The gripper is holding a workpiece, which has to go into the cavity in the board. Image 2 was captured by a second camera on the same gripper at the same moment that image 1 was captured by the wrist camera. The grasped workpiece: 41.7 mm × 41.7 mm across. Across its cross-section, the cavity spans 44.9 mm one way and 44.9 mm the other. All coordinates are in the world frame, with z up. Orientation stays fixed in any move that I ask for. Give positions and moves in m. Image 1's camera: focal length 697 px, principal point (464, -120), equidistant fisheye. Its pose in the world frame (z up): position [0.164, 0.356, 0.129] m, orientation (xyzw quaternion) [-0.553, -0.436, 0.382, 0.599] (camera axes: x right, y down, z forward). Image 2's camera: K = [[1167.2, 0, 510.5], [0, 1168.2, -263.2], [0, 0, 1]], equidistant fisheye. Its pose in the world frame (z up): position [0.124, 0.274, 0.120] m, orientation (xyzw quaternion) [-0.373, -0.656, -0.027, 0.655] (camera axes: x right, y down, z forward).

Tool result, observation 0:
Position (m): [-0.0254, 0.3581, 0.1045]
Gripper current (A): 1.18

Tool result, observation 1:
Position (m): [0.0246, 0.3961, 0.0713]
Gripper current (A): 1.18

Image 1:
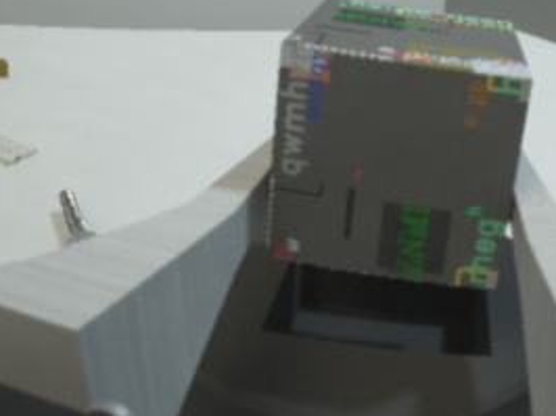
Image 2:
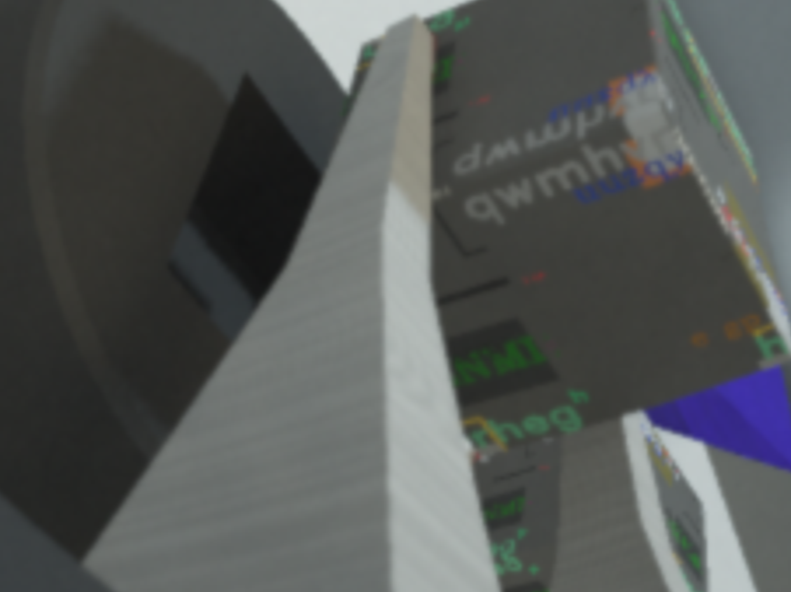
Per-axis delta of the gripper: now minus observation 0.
[0.0500, 0.0380, -0.0332]
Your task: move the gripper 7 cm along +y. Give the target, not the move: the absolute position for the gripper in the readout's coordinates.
[0.0246, 0.4661, 0.0713]
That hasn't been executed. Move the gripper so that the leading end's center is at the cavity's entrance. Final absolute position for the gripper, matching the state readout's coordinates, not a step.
[0.0218, 0.3971, 0.0527]
